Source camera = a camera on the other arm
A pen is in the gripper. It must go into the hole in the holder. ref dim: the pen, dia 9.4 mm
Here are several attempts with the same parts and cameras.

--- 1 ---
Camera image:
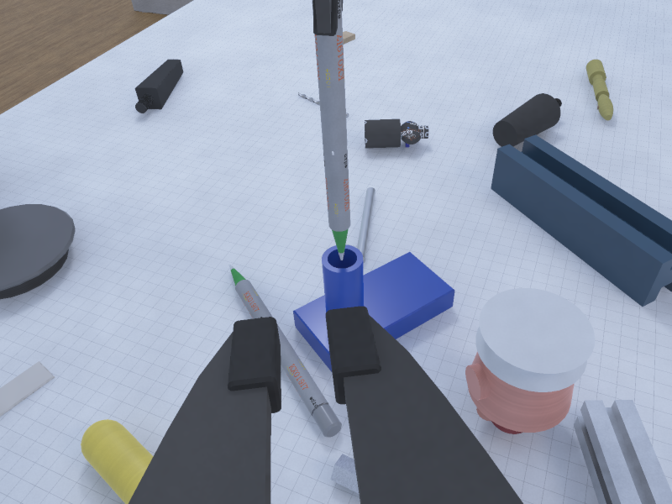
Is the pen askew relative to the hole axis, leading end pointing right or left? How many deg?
0°
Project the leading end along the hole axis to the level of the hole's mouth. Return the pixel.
(341, 261)
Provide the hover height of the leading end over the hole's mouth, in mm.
0.9

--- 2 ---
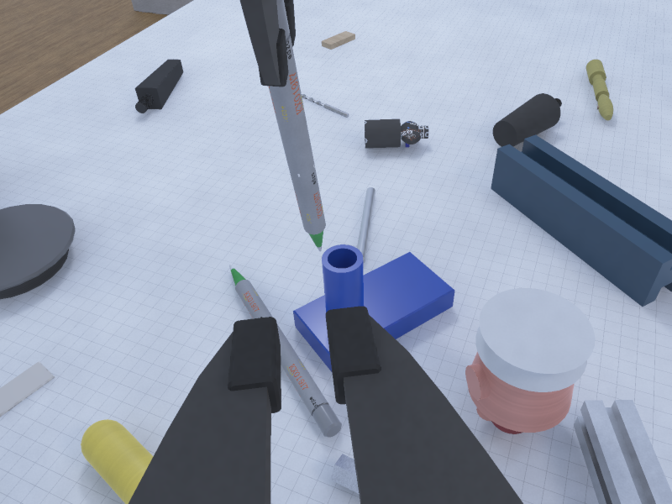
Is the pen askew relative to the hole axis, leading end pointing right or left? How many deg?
4° right
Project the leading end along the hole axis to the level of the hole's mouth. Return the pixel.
(321, 261)
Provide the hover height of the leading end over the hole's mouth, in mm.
6.6

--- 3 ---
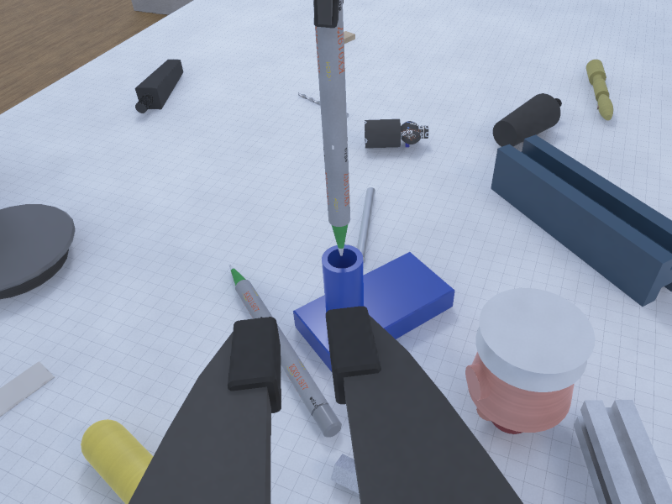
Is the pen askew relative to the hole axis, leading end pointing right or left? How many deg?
0°
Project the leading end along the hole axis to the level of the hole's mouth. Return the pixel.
(341, 261)
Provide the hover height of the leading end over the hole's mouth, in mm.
3.7

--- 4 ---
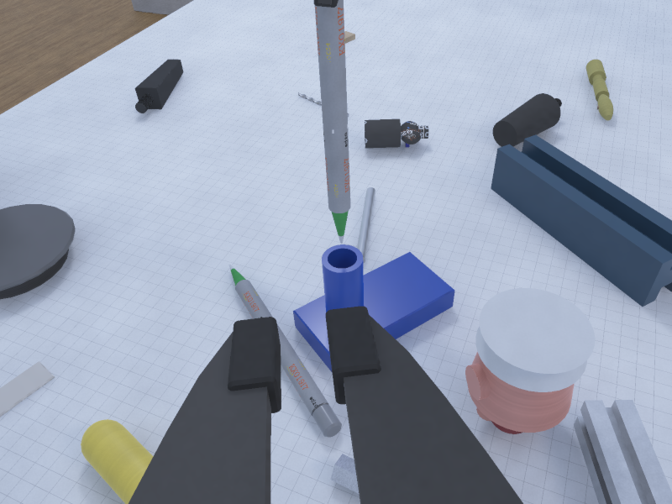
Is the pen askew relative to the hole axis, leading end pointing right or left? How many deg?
0°
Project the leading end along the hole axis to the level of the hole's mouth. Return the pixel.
(342, 258)
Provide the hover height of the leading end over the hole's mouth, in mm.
9.3

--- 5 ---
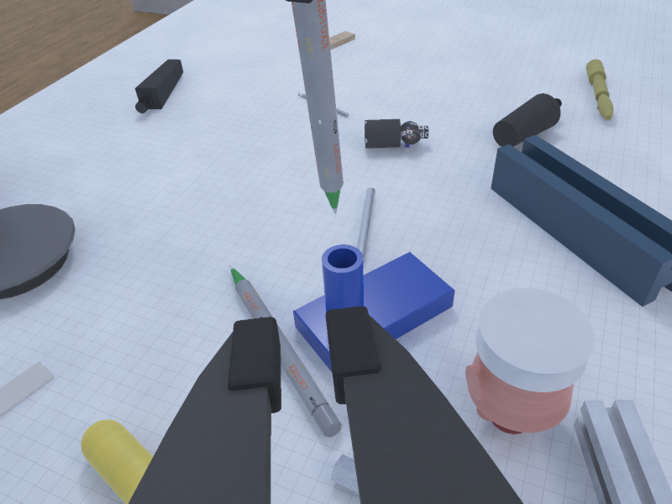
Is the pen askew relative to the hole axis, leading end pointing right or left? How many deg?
2° right
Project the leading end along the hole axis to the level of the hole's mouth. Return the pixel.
(338, 258)
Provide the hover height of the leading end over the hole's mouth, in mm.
26.7

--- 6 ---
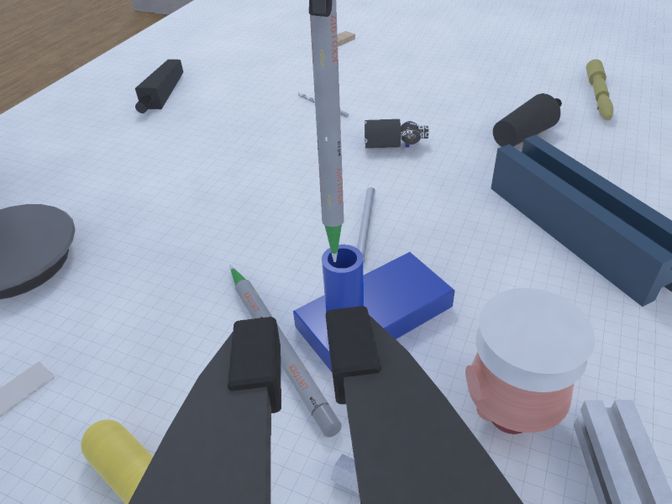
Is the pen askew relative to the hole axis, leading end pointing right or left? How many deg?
1° left
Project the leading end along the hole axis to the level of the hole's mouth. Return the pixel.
(335, 267)
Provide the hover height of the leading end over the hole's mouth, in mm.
3.6

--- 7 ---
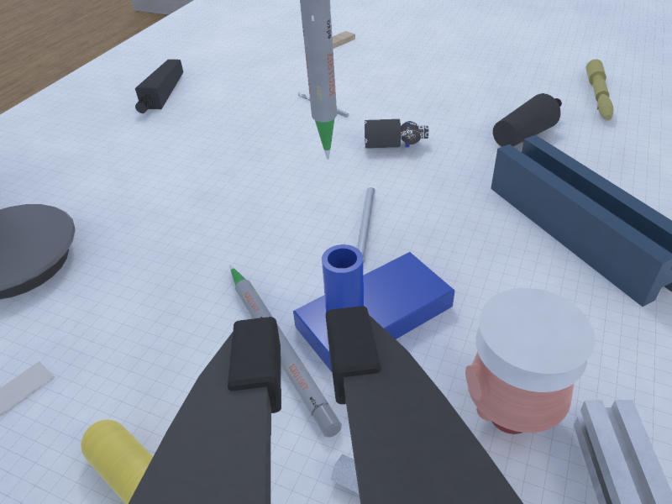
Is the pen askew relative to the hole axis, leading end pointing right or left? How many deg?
1° right
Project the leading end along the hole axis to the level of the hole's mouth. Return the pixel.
(334, 258)
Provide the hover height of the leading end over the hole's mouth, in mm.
53.8

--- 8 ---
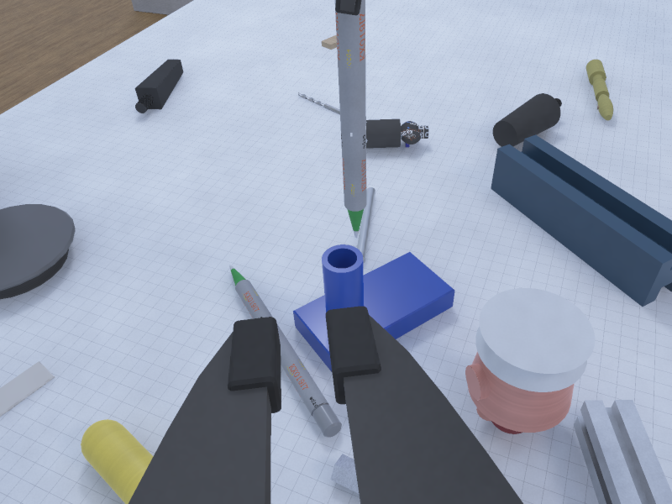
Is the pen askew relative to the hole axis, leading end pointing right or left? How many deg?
0°
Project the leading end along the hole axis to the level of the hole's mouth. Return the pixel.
(356, 254)
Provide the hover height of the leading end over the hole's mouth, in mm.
10.7
